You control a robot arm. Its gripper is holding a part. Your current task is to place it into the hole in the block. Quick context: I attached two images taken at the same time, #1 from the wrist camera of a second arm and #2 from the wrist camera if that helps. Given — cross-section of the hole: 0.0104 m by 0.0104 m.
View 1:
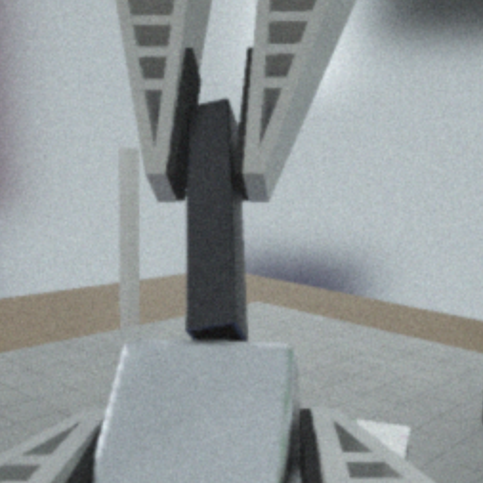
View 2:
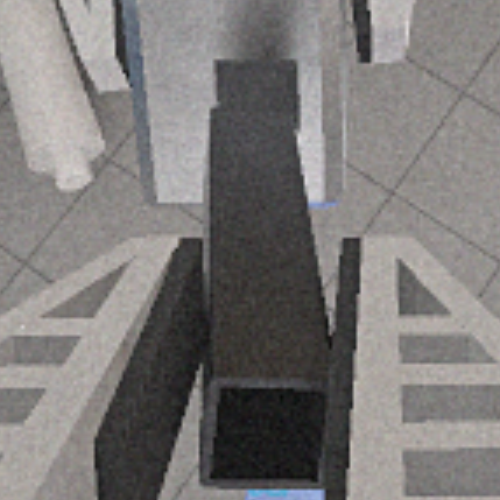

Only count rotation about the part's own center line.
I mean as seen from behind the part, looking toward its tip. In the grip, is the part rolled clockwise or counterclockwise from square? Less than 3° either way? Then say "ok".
Clockwise
